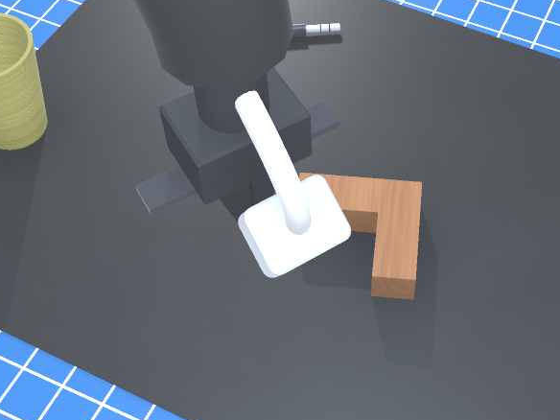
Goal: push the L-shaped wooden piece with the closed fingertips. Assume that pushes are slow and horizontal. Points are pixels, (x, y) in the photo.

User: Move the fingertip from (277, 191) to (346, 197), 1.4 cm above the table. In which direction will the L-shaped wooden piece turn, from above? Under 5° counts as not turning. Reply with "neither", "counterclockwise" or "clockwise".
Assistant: clockwise
